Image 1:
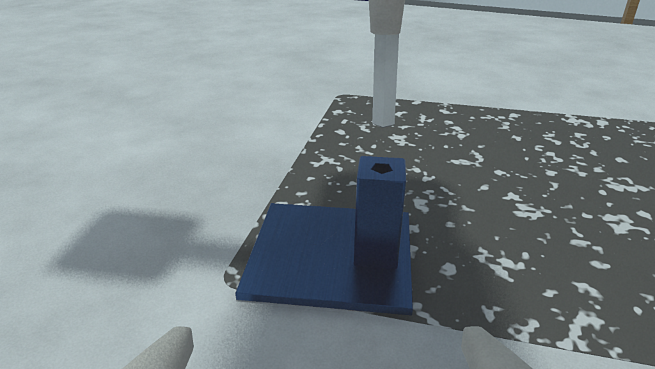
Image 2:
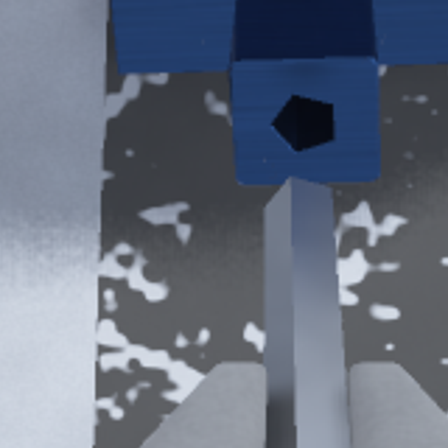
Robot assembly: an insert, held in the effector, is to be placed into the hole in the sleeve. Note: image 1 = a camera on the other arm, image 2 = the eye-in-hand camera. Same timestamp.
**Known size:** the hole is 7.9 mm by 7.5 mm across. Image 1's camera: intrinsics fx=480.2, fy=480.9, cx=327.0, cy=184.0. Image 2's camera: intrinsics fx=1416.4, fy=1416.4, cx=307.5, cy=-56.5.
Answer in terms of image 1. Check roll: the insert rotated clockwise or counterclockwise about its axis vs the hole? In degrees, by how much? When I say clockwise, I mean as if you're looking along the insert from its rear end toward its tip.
clockwise, 2°
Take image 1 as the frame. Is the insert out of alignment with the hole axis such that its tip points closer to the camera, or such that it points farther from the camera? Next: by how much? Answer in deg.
closer, 1°
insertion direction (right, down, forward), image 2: [0.00, -0.40, 0.92]
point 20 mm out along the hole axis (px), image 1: [385, 116]
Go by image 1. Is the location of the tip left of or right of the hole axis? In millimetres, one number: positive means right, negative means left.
-1
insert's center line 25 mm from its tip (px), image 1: [386, 50]
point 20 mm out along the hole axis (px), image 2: [305, 220]
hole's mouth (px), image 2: [305, 124]
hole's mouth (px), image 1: [382, 168]
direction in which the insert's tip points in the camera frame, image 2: [-0.02, -0.37, 0.93]
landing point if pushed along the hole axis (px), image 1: [380, 168]
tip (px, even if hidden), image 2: [301, 203]
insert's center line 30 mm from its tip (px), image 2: [308, 388]
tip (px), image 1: [383, 123]
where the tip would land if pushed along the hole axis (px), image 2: [302, 120]
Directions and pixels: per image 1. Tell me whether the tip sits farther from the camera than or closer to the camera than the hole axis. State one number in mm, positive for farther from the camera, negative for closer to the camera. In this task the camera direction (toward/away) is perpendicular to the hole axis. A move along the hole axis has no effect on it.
0
